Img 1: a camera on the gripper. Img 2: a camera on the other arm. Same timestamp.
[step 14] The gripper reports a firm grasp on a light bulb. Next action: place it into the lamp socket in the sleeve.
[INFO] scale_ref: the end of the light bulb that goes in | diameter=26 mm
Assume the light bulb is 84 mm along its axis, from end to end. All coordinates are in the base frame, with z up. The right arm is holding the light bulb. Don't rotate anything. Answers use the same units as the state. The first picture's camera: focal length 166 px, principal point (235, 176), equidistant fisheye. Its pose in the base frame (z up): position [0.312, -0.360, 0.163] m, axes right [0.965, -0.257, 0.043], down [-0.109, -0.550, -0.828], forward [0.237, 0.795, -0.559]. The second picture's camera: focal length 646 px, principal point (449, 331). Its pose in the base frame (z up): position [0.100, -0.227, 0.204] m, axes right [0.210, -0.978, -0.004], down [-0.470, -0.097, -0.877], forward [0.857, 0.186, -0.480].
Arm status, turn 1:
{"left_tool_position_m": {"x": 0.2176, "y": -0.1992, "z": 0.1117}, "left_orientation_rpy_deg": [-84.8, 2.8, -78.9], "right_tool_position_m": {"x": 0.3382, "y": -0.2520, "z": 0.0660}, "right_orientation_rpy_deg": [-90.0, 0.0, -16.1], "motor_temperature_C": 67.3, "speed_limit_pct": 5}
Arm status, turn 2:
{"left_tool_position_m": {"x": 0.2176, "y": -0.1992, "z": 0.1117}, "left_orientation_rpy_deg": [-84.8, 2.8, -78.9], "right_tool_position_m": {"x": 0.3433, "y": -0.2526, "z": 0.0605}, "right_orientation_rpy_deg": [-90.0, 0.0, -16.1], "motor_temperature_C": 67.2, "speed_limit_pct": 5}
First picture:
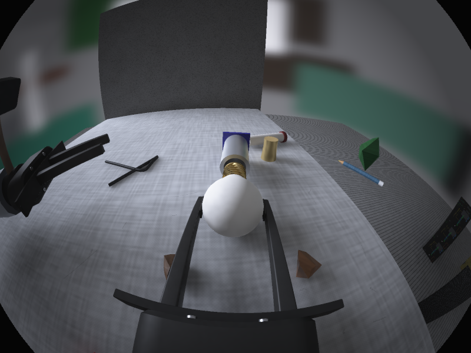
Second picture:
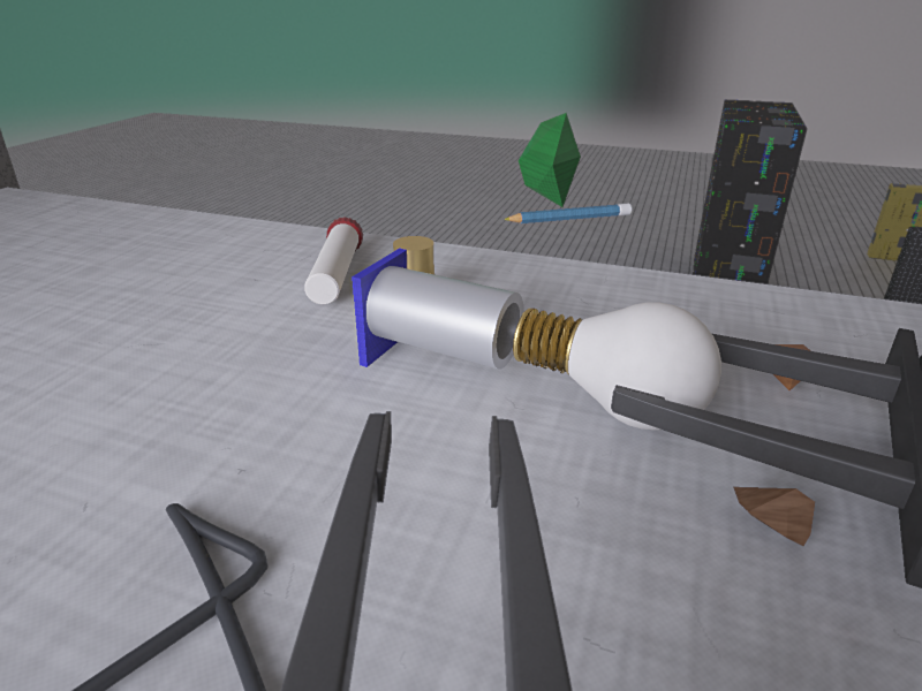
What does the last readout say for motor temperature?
67.2 C
